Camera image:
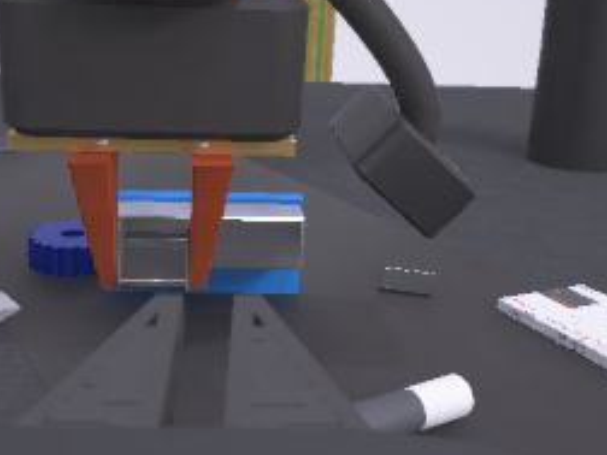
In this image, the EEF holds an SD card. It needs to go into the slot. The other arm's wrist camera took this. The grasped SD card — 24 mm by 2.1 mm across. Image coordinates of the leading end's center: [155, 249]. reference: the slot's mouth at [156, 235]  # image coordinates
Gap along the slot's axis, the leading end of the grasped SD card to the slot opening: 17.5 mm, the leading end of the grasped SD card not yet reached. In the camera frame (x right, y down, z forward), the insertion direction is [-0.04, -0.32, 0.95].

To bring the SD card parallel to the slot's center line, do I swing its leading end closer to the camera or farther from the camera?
farther

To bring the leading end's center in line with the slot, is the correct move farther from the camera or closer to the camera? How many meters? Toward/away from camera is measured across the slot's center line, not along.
farther, 0.0001 m
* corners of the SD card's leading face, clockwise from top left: [125, 246], [186, 247], [186, 252], [125, 251]
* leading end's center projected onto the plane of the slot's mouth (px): [157, 235]
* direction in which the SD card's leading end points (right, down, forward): [-0.04, -0.42, 0.91]
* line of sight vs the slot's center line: 19 degrees
